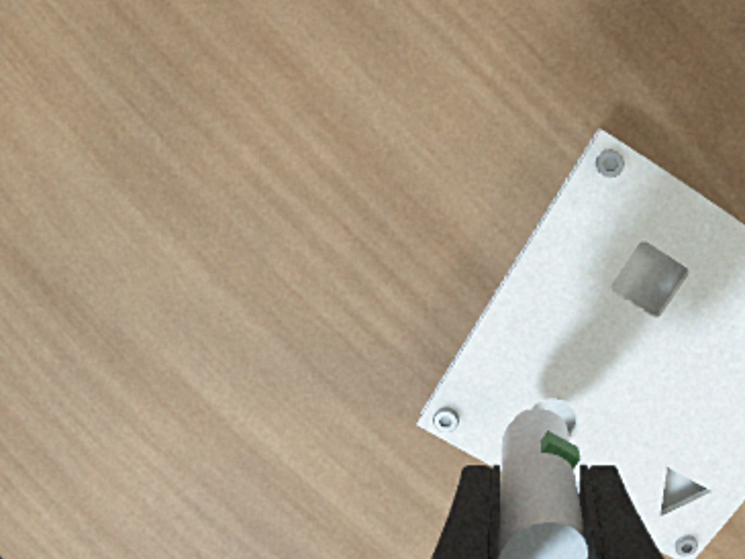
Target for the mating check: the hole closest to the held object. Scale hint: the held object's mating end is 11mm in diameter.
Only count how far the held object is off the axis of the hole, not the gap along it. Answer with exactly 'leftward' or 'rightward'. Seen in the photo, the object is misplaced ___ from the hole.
leftward
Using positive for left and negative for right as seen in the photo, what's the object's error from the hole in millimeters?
+4.4 mm
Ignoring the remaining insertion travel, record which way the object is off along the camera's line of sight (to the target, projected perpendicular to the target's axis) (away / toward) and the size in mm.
Toward, 3.5 mm
